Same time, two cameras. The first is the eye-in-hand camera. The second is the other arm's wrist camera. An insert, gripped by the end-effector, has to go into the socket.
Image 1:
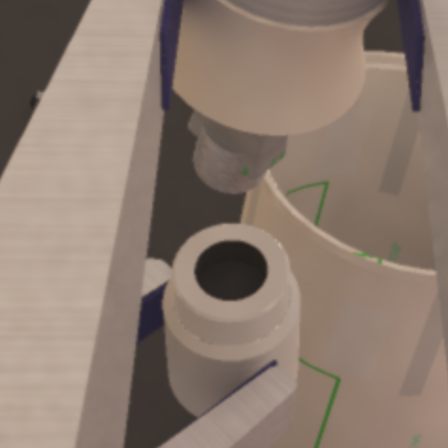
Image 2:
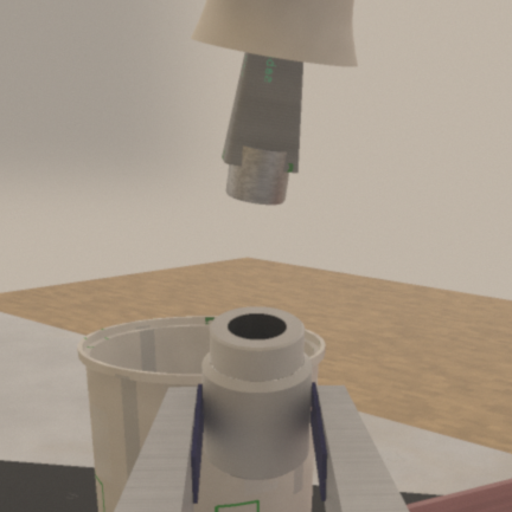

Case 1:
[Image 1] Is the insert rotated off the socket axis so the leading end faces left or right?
Left

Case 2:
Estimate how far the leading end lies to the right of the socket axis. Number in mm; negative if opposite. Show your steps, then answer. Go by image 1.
Leading end at [229, 164], socket at [231, 269]
Gap along the axis ≈ 22.5 mm
Pushed straight in, it lands at [231, 267]
Its miss has a component of 0.7 px right
Scale that way ≈ 7.32 px/mm
Offset = 0.7 / 7.32 = 0.1 mm
So: 0.1

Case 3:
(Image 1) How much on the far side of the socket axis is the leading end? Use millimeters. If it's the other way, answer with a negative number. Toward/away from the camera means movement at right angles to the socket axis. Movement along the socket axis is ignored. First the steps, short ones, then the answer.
Image 1: leading end at [229, 164], socket at [231, 269]
Image 2: leading end at [255, 197], socket at [257, 326]
Let g be the gap along the axis, d the offset away from image 1's camera, and s the offset to the right in image 1
s ≈ 0.1 mm
In image 1 it looks 13.1 mm out along the axis: 0.57 g + 0.82 d = 13.1
In image 2 it looks 20.2 mm out along the axis: 0.89 g + 0.29 d + 0.34 s = 20.2
Solving: g = 22.6 mm, d = 0.3 mm
So: 0.3

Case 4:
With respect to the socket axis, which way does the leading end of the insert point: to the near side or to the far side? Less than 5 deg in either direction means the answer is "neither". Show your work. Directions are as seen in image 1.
If it were straight, the insert would be seen about 39° from end-on
It's seen about 39° from end-on
Its back end leans 39 - 39 = 0°
So: neither
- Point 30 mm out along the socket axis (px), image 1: [228, 129]
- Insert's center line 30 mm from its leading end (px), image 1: [275, 3]
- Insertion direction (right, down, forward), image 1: [-0.05, 0.70, 0.71]
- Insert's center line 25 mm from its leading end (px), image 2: [278, 28]
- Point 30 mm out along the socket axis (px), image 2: [257, 150]
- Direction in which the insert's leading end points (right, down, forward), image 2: [-0.16, 0.90, 0.42]
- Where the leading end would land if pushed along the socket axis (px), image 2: [255, 325]

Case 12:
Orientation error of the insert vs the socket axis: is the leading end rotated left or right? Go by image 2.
Left

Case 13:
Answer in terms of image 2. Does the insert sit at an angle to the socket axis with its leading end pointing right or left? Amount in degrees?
Left, 8 deg
